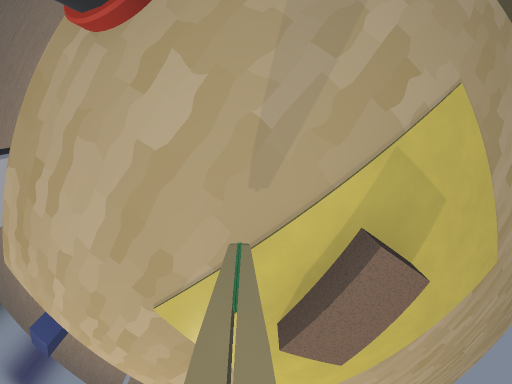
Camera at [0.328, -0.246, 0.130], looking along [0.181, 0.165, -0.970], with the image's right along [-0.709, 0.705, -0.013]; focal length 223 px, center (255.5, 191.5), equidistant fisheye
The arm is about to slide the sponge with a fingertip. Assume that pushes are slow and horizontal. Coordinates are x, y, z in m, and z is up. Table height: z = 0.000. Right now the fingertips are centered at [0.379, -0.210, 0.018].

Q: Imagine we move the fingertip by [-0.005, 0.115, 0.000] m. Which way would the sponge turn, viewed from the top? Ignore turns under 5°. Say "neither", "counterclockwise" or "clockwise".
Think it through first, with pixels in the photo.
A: The push goes from [240, 248] to [352, 328].
In the photo, it goes mostly right.
The center of mass is at [353, 308].
The push's line passes below the center of mass.
Pushing right, below the center of mass, turns it counterclockwise.
Answer: counterclockwise
